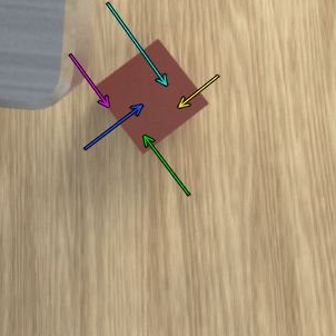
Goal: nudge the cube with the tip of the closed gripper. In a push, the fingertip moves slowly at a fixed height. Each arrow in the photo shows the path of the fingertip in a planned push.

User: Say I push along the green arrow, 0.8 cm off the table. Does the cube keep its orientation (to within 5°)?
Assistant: No
